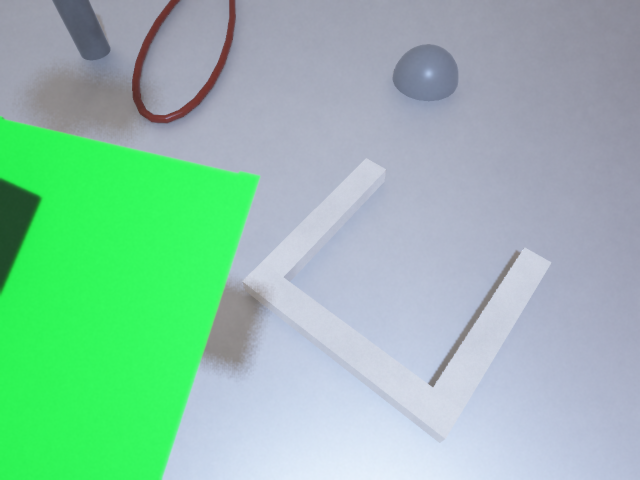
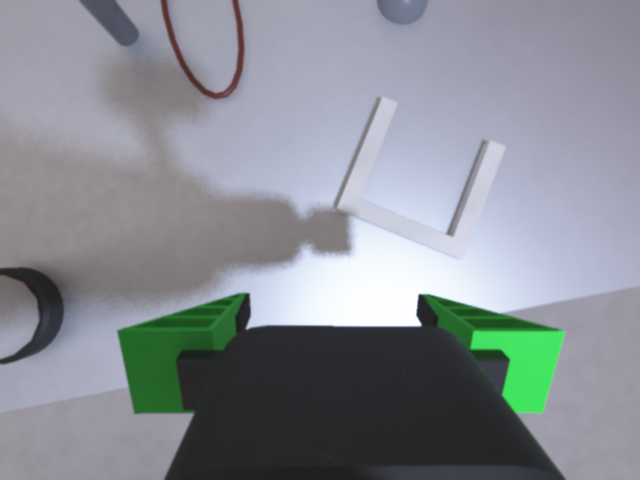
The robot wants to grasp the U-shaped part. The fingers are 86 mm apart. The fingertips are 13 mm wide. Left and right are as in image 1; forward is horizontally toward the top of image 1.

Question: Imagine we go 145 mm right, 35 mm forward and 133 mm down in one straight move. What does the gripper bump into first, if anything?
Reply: Nothing
